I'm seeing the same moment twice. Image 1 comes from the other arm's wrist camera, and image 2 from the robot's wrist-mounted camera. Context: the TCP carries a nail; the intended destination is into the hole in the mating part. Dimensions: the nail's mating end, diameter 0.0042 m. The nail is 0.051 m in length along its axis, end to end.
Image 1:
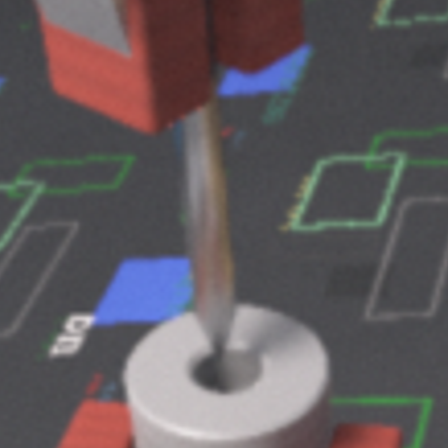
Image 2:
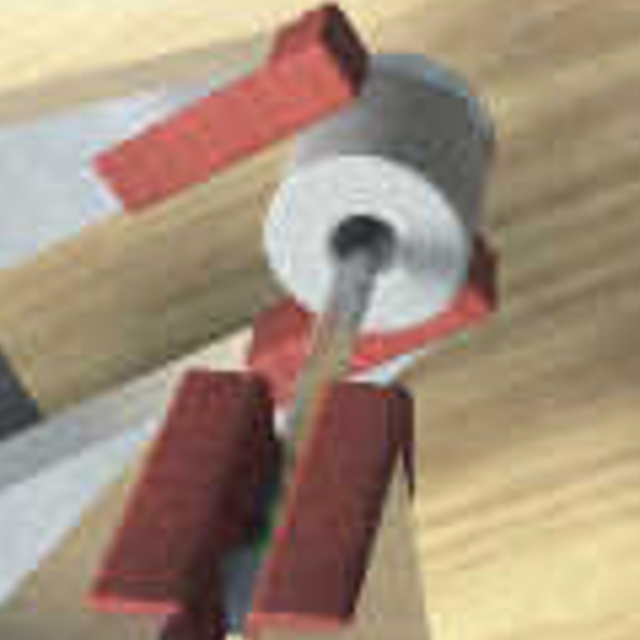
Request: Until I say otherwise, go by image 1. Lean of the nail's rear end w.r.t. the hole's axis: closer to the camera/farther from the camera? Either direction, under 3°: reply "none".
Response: none

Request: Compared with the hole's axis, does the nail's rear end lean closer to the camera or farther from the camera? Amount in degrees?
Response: 0.1° farther
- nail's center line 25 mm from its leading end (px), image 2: (316, 395)
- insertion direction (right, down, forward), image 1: [-0.02, 0.72, 0.70]
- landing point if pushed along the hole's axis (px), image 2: (366, 241)
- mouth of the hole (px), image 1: (227, 366)
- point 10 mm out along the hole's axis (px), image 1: (220, 287)
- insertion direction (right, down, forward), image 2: [0.09, -0.63, 0.77]
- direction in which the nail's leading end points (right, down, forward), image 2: [0.09, -0.63, 0.77]
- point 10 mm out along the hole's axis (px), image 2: (348, 305)
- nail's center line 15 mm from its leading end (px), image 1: (208, 236)
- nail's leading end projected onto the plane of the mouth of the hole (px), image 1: (220, 362)
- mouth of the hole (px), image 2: (367, 249)
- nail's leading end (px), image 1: (220, 359)
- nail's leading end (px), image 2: (365, 243)
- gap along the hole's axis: 0.5 mm
